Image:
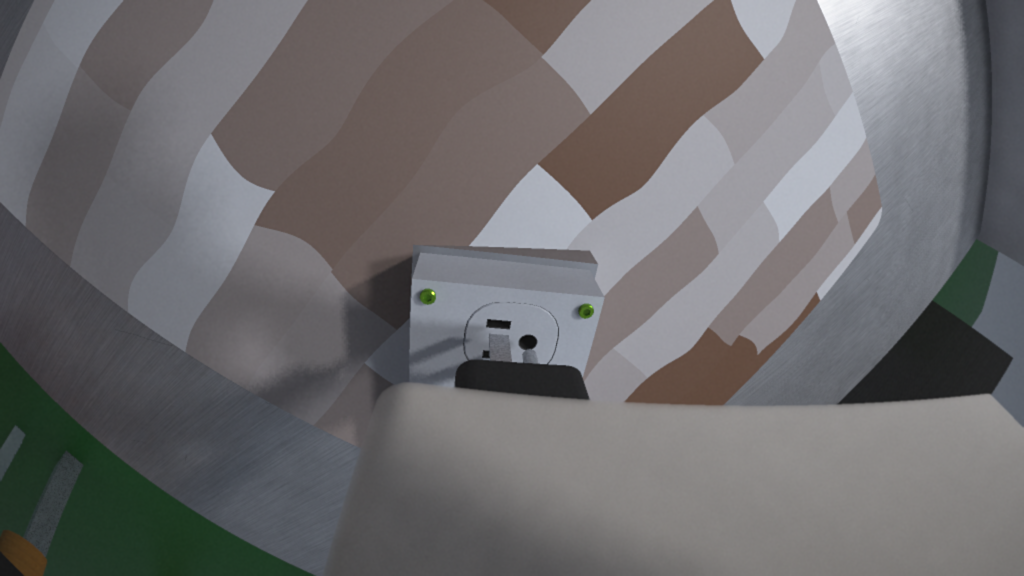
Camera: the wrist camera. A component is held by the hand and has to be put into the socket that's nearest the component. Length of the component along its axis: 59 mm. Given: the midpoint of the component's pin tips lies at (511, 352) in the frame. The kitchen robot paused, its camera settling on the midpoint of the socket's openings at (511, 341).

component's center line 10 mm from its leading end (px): (514, 371)
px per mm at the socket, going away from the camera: 2.4
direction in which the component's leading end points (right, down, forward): [-0.09, -0.44, 0.89]
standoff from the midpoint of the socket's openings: 7 mm
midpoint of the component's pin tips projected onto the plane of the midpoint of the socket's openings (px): (510, 341)
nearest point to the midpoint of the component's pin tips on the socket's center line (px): (512, 353)
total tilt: 0 degrees
